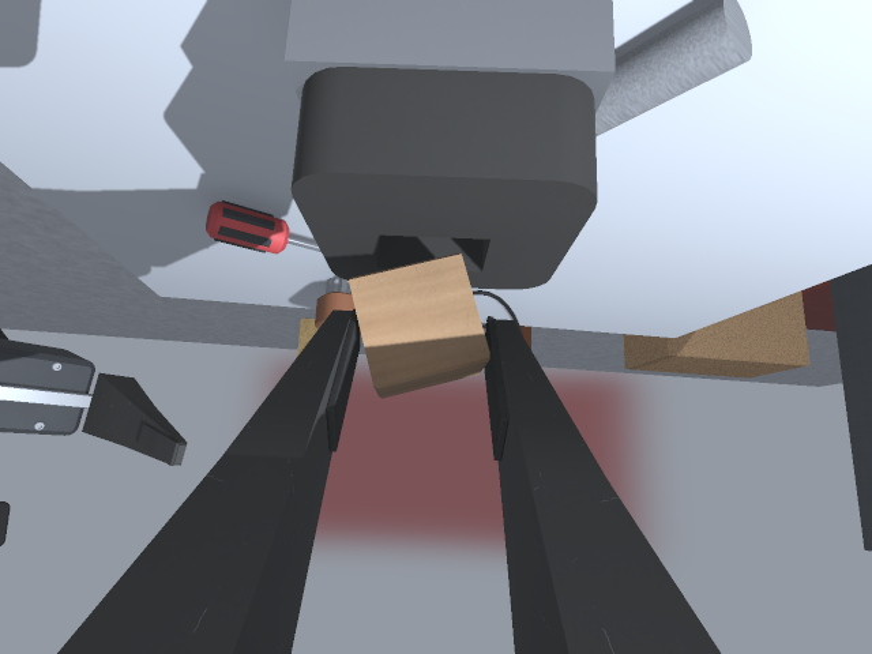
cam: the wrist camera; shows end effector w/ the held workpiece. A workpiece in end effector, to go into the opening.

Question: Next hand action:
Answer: Tilt the workpiece's tail end 17° to the left, pivoting on its leading end. Move the workpiece 5.9 mm to the right and 2.4 mm nearer to the camera. Then guide it straight in.
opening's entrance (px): (429,254)
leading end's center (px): (405,278)
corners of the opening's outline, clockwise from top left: (368,234), (490,239), (482,271), (377,267)
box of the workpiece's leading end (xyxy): [350, 253, 458, 301]
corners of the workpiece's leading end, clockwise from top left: (350,277), (458,253), (452,279), (359,301)
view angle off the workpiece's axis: 71°
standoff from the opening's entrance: 6.0 mm
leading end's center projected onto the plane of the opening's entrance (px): (406,256)
